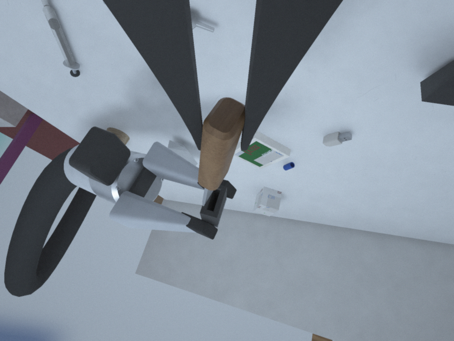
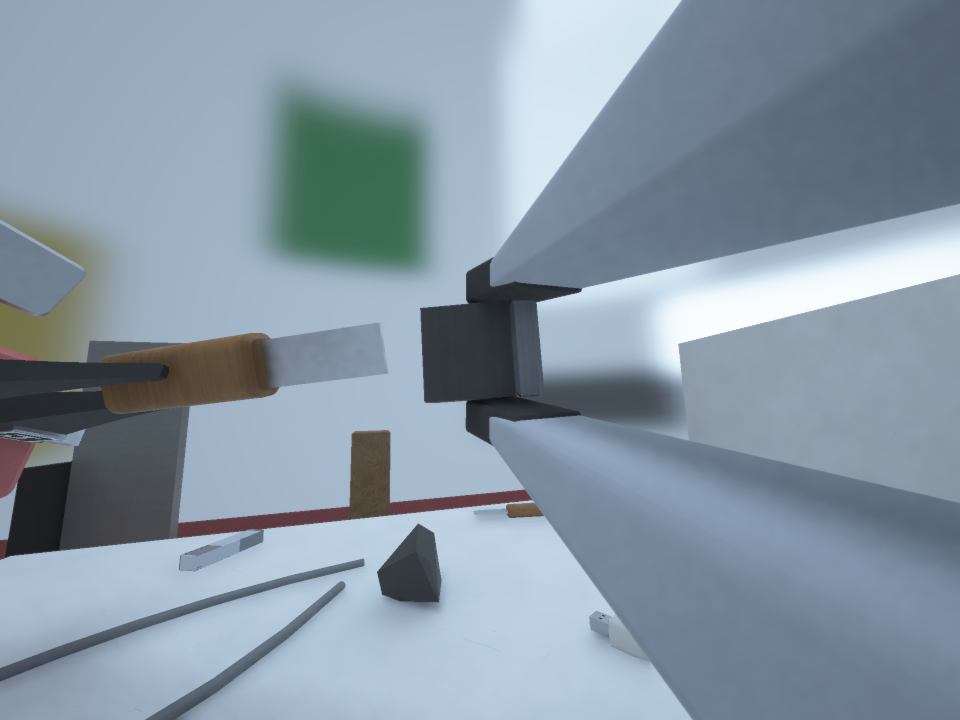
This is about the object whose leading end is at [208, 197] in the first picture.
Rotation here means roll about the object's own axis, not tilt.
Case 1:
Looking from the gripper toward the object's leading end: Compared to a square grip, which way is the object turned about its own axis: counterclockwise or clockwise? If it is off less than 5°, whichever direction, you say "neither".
clockwise

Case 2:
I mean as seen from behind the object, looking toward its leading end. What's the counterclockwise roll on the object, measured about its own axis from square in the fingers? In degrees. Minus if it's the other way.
-29

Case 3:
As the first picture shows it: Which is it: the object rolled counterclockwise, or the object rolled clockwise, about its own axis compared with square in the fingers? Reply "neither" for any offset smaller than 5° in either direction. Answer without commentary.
clockwise
